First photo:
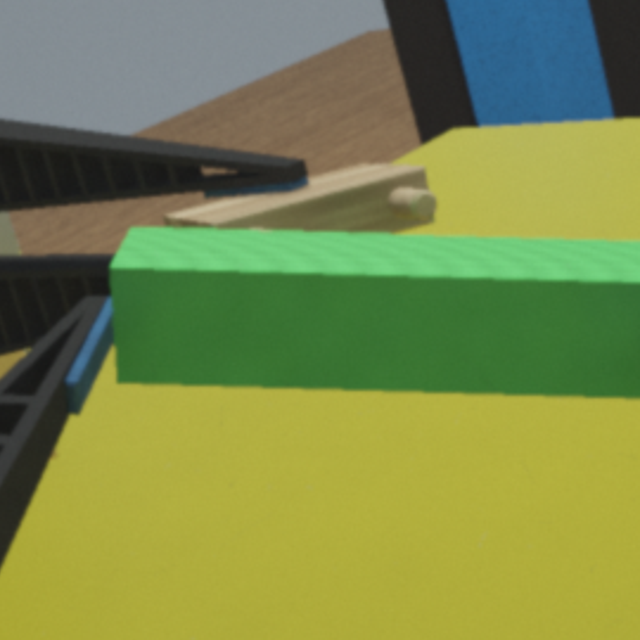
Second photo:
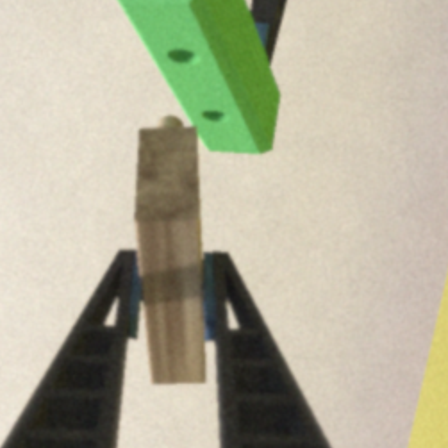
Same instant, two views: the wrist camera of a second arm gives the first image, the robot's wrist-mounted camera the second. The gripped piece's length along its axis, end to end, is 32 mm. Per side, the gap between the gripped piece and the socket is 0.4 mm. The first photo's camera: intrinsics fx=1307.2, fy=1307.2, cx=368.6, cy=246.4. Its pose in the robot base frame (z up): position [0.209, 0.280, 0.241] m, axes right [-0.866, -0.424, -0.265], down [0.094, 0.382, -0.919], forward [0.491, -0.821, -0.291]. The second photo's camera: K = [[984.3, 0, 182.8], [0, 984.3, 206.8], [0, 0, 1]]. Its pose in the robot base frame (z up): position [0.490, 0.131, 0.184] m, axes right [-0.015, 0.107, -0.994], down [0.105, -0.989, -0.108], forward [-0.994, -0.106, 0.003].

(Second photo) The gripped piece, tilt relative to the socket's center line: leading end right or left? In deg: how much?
6° left

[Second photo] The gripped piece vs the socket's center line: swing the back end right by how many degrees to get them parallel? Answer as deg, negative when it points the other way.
-6

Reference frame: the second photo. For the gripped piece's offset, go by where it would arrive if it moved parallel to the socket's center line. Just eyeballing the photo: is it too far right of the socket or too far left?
It's too far left.

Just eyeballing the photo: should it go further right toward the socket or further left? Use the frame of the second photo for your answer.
It should go further right.

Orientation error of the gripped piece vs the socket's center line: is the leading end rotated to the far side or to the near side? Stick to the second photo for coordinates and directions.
far side

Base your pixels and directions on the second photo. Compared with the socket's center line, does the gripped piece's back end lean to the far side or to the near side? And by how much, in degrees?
32° to the near side

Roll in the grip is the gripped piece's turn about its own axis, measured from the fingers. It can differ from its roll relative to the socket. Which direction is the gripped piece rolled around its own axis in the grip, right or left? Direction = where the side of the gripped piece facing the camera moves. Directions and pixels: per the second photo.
left

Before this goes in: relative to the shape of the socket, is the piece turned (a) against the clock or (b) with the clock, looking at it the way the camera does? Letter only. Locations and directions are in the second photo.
b

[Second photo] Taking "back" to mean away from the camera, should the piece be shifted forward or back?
back

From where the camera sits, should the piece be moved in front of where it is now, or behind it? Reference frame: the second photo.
behind

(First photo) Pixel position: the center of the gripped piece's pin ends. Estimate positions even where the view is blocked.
(352, 225)

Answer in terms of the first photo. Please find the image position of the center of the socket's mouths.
(387, 283)

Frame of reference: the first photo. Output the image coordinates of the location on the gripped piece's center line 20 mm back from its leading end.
(299, 219)

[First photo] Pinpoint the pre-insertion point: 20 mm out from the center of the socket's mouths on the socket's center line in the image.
(389, 230)

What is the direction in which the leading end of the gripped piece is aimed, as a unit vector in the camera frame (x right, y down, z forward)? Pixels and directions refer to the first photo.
[0.45, 0.07, -0.89]

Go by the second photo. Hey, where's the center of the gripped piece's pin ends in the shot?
(174, 182)

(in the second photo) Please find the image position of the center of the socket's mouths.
(200, 88)

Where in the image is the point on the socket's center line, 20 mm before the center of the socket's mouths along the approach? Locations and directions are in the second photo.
(183, 183)

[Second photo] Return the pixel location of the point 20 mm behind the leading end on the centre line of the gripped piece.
(173, 257)

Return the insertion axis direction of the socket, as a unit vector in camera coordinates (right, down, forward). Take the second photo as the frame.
[0.17, -0.94, 0.30]

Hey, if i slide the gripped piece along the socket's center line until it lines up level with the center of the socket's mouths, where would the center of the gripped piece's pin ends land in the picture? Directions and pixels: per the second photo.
(193, 75)

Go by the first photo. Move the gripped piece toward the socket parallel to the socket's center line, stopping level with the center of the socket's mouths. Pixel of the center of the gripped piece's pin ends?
(346, 282)
